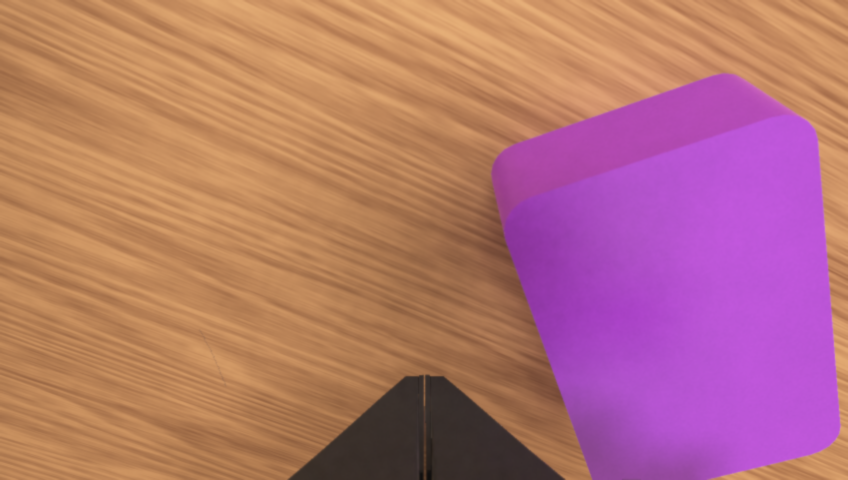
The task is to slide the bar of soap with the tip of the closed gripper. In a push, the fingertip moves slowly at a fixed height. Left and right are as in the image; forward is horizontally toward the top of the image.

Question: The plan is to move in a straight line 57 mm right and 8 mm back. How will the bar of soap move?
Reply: It slides, and turns counterclockwise by about 35° (seen from above).

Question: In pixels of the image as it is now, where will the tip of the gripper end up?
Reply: (659, 406)

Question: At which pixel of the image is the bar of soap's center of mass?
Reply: (667, 305)

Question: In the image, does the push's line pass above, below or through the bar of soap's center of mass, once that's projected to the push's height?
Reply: Below it

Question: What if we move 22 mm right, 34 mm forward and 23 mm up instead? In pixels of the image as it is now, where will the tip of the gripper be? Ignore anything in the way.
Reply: (547, 329)
